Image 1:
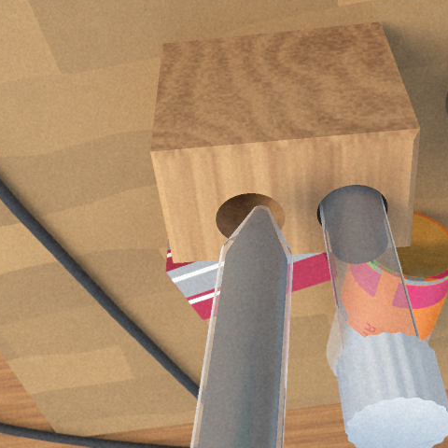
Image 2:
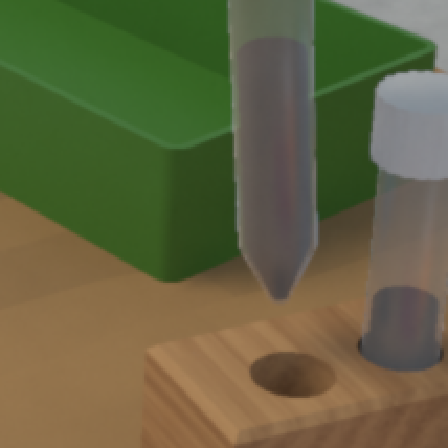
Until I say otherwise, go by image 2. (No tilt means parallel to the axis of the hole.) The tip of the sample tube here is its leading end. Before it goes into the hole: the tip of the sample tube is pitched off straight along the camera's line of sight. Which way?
Away from the lens

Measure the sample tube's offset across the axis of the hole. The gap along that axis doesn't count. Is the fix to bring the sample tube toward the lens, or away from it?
Toward the lens, 11.7 mm.

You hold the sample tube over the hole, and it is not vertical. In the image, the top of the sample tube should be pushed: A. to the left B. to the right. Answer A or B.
B

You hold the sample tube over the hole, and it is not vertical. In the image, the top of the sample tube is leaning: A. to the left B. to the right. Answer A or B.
A

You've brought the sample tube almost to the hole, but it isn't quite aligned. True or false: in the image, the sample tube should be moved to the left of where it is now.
False
